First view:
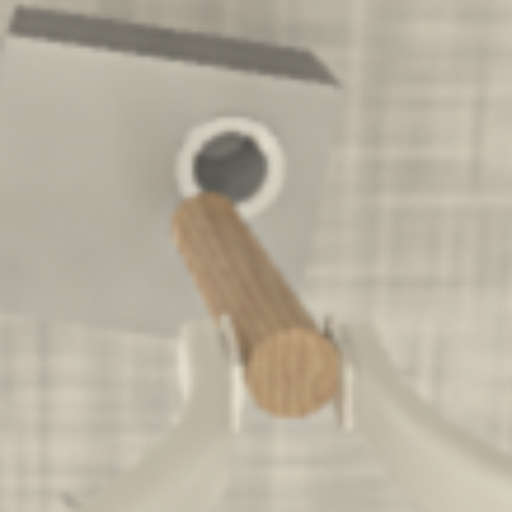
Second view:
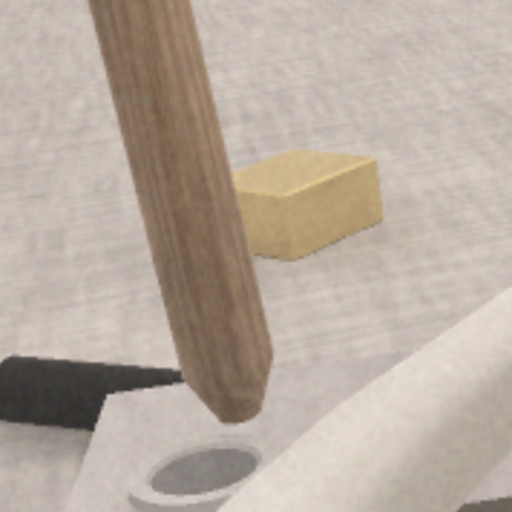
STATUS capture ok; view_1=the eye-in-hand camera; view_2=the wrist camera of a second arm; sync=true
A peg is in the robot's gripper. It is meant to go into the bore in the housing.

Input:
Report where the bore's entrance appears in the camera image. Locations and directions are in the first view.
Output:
[230, 169]

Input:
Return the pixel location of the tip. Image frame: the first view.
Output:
[198, 214]

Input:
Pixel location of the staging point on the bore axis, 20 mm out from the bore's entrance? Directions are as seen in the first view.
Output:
[244, 205]

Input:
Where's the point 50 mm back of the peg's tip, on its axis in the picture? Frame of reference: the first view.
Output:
[268, 332]

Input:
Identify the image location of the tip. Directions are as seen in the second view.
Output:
[240, 414]

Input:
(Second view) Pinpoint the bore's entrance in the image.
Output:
[204, 467]

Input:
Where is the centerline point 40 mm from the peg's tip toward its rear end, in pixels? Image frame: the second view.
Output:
[155, 63]

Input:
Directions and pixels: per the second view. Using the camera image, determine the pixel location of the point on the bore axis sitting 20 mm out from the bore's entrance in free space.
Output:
[176, 286]

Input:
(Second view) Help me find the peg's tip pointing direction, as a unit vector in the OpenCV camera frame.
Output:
[0.18, 0.96, 0.19]

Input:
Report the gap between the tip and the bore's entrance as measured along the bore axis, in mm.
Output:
2 mm

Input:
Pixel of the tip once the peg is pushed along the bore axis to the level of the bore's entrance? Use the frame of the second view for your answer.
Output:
[243, 434]

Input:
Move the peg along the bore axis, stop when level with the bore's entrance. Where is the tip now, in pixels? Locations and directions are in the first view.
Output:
[197, 210]

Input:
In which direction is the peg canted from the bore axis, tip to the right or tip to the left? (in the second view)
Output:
Right

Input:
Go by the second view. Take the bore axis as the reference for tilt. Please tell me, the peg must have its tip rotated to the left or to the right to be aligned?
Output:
To the left.

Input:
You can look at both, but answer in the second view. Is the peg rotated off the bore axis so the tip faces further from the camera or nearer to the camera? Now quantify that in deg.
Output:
0 degrees

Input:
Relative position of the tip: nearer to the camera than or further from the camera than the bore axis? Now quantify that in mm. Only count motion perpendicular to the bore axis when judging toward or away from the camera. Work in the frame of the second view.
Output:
Further, 6 mm
